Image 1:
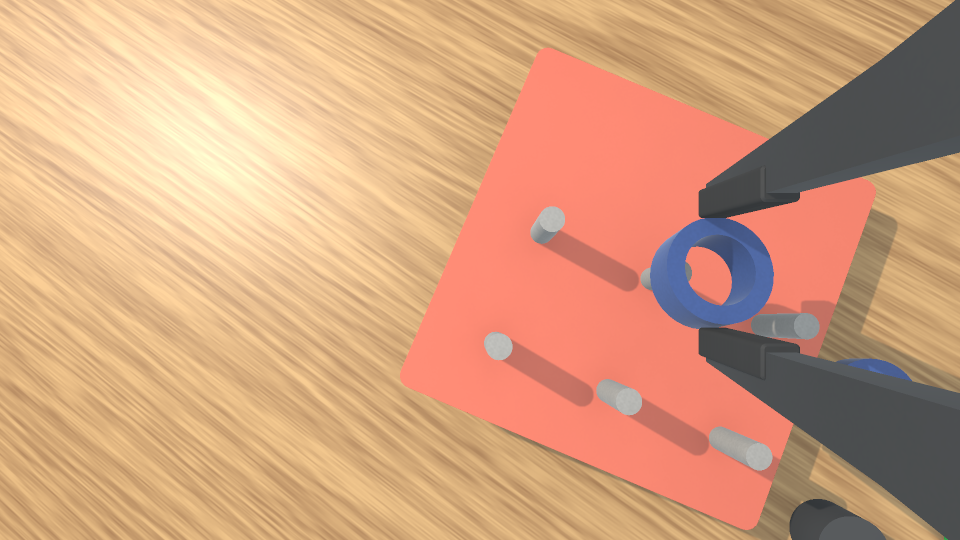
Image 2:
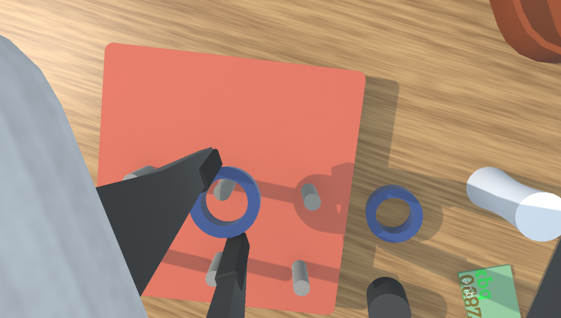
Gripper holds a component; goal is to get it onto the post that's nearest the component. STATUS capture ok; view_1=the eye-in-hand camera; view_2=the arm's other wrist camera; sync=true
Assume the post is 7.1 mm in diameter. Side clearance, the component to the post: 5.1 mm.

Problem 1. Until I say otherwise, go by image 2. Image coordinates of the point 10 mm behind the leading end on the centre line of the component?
(224,202)

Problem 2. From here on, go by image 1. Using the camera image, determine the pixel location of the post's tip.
(679,272)

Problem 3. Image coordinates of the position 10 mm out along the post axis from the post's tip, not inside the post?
(693,269)

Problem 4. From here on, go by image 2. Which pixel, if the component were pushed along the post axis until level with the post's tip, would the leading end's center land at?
(229,195)

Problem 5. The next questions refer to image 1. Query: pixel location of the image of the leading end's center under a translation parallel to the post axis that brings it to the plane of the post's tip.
(689,280)

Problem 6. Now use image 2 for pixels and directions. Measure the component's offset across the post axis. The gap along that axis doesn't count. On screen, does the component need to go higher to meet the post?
Yes

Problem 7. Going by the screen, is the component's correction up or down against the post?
The correction is up on the screen.

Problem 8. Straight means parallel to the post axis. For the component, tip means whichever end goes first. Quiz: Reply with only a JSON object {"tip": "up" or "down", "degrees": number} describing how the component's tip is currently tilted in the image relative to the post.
{"tip": "down", "degrees": 7}

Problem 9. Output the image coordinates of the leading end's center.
(227,199)

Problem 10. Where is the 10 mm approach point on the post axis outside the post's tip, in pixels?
(218,197)

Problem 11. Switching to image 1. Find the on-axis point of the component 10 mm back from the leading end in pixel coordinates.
(717,271)

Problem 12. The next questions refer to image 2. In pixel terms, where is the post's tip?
(222,192)

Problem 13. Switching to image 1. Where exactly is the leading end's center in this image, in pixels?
(699,279)

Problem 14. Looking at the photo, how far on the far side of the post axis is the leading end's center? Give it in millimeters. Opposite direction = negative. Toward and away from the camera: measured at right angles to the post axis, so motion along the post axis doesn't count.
2.2

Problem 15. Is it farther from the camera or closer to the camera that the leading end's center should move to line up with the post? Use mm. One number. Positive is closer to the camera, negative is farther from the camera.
2.2
